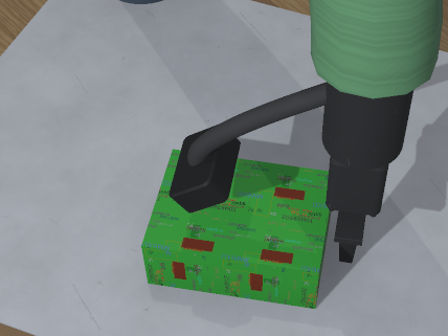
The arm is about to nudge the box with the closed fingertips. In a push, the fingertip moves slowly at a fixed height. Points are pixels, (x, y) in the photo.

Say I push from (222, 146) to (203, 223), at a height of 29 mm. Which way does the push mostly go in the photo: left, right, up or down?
down

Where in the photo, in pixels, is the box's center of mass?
(242, 227)

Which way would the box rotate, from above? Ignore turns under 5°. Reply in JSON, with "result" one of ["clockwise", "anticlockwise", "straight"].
{"result": "anticlockwise"}
